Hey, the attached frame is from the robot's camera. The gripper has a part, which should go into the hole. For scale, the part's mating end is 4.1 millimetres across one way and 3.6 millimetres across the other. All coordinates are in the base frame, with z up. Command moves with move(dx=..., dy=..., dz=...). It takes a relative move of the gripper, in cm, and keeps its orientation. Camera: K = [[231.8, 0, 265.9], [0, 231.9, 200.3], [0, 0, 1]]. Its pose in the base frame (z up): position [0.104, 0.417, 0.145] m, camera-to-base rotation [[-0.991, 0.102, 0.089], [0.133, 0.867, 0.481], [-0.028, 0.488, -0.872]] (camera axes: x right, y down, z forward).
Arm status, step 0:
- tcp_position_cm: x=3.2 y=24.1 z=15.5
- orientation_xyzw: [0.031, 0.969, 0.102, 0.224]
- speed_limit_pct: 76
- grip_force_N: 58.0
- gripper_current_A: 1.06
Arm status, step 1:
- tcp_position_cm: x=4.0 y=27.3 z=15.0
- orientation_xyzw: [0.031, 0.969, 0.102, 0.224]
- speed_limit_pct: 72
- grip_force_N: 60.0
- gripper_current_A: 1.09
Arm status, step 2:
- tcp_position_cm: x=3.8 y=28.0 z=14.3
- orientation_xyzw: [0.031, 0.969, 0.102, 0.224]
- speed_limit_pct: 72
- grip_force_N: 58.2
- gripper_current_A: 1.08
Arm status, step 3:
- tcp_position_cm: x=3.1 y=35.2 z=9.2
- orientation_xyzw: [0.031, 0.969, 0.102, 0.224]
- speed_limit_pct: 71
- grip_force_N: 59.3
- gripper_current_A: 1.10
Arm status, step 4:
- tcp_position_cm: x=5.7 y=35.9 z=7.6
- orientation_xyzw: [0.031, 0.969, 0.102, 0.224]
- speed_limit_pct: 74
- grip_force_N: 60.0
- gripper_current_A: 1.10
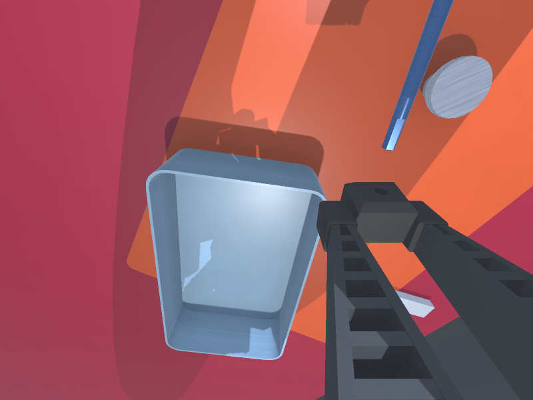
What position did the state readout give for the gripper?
x=5.7 y=35.9 z=7.6
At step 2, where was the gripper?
x=3.8 y=28.0 z=14.3
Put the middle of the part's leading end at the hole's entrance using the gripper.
move(dx=0.3, dy=1.3, dz=0.5)
